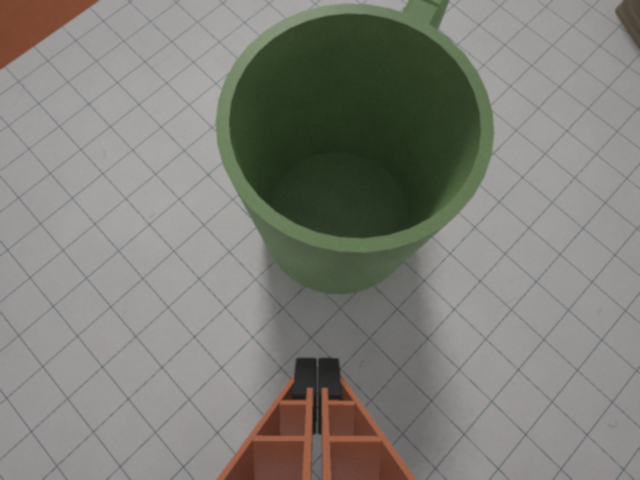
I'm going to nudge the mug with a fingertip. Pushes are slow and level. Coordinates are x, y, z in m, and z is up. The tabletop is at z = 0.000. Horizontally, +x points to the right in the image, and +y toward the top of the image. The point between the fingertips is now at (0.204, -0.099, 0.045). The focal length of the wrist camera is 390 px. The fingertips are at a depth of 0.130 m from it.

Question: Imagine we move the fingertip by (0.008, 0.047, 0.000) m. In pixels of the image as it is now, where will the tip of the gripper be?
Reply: (340, 240)

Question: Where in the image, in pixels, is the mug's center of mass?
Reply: (349, 175)

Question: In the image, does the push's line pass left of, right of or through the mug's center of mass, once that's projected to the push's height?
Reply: Through it

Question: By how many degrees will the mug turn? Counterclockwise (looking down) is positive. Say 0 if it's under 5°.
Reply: 0

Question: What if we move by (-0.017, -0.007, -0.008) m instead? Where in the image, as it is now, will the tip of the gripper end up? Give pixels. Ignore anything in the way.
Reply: (268, 394)

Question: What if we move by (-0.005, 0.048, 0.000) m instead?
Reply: (302, 236)

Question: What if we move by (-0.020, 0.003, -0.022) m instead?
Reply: (266, 362)
